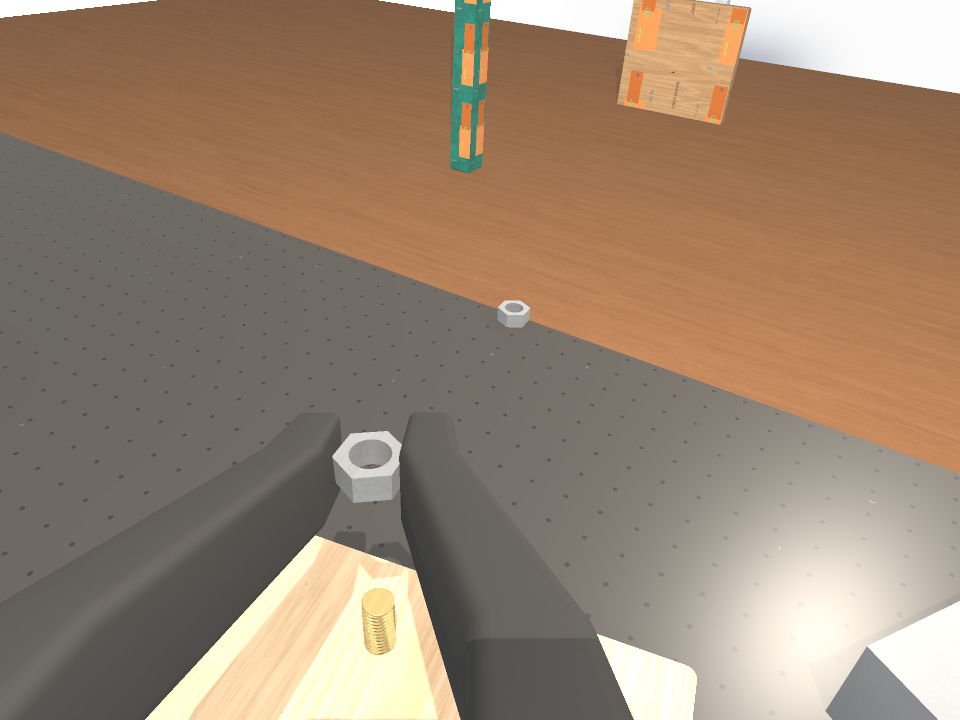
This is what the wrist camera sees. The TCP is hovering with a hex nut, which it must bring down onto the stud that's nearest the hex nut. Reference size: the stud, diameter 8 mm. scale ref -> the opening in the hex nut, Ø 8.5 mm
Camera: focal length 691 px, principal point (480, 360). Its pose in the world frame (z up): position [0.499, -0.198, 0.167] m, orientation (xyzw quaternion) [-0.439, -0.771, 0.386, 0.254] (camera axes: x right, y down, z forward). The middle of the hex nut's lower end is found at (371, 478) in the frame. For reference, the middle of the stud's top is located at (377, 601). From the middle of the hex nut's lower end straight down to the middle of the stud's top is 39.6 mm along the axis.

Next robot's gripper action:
It's lined up and straight, so guide it straight on.

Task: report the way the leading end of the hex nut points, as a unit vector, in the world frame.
[0.00, 0.00, -1.00]

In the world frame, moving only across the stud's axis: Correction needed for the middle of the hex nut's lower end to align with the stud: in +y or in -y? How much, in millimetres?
+y, 0.1 mm

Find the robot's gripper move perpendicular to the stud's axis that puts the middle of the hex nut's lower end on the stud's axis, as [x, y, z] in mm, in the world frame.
[0.1, 0.1, 0.0]

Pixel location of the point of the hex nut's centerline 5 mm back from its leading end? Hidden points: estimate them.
(370, 460)

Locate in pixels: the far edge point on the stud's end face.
(377, 587)

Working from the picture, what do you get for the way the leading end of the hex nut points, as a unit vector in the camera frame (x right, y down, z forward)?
[-0.05, 0.82, 0.57]

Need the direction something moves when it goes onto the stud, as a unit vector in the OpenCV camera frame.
[-0.05, 0.82, 0.57]

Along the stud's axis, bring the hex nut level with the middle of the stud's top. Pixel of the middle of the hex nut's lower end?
(377, 600)

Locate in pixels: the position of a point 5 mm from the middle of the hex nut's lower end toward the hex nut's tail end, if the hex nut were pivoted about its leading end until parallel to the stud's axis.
(370, 460)
